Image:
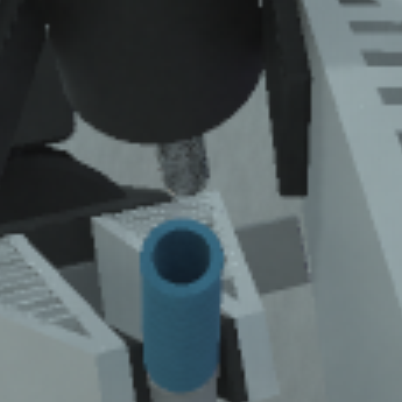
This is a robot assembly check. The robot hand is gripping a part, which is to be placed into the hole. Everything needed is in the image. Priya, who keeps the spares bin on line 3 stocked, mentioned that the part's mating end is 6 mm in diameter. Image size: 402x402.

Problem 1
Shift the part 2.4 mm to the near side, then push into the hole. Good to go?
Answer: No. Tilt the part's back end 7 degrees right, pivoting on its tip. Then make that move, and push it straight in.
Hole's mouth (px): [181, 256]
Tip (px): [185, 176]
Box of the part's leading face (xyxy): [162, 155, 209, 198]
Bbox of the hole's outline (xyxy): [152, 229, 211, 284]
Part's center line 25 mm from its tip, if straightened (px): [187, 37]
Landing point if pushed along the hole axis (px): [185, 238]
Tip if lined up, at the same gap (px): [182, 194]
